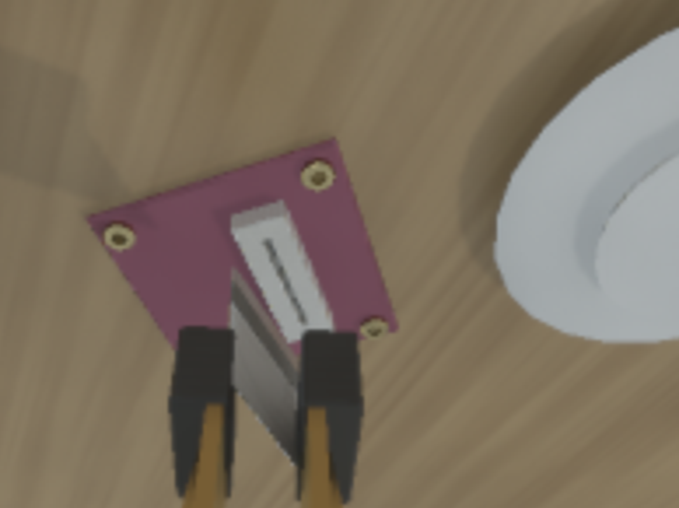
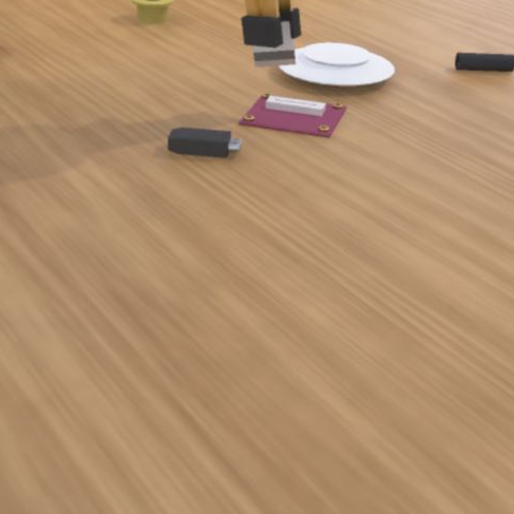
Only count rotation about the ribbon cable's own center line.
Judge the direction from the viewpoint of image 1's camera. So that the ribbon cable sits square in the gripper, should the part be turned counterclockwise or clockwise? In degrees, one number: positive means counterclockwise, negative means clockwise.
-29
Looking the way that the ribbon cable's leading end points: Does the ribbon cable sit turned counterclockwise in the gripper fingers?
Yes
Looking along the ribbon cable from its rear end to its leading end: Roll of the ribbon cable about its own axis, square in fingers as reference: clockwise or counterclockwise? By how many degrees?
29 deg counterclockwise
